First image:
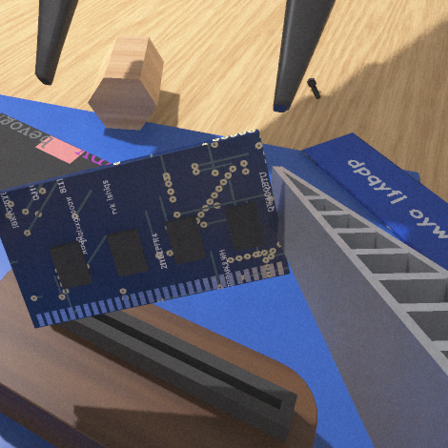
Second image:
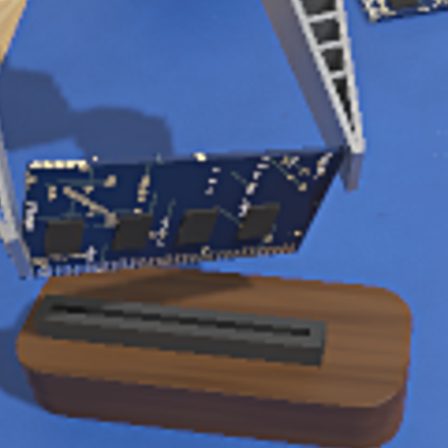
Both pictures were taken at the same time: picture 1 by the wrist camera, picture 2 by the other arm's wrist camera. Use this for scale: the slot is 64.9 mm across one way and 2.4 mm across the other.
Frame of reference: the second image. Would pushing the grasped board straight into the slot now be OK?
No. Tilt the grasped board's top 16 degrees left and 16 degrees away from the camera, pivoting on its leading end. Roll it 29 degrees clockwise, as seen from its top. Then push it straight in.
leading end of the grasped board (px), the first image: (160, 300)
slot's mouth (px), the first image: (159, 345)
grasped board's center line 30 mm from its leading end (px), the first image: (128, 192)
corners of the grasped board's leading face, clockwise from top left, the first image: (40, 323), (283, 271), (285, 275), (39, 328)
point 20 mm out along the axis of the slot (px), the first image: (160, 298)
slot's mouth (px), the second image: (177, 319)
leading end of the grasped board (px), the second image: (166, 262)
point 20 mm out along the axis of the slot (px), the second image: (164, 260)
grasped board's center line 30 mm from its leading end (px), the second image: (190, 180)
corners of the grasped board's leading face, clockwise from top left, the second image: (24, 273), (291, 247), (292, 253), (25, 279)
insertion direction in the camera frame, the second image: [0.05, 0.69, 0.72]
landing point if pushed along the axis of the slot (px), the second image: (178, 319)
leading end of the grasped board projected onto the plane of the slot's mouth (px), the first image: (158, 345)

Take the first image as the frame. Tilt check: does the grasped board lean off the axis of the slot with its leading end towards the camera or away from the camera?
towards

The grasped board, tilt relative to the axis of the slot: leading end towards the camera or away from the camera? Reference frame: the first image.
towards
